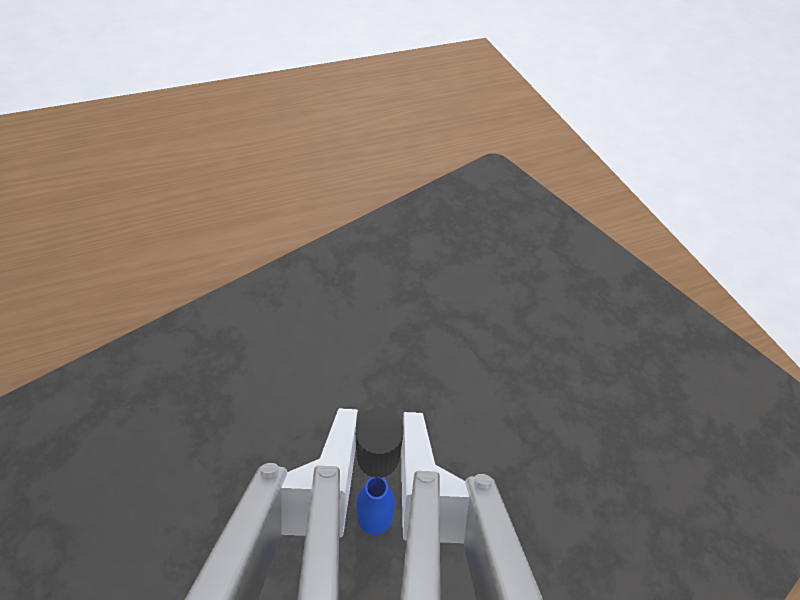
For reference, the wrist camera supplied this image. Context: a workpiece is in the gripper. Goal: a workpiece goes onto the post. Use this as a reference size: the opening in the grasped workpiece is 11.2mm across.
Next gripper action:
It's lined up and straight, so push it straight on.
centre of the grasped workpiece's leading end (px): [378, 456]
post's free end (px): [376, 487]
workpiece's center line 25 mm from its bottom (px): [379, 431]
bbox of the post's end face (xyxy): [365, 475, 388, 499]
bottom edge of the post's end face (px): [376, 499]
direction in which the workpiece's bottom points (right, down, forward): [-0.05, 0.58, 0.81]

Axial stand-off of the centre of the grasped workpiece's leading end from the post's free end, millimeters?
Hard to tell when looking along the axis: probably 36 to 60 mm. A side view would settle it.
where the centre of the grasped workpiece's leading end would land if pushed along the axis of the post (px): [376, 487]
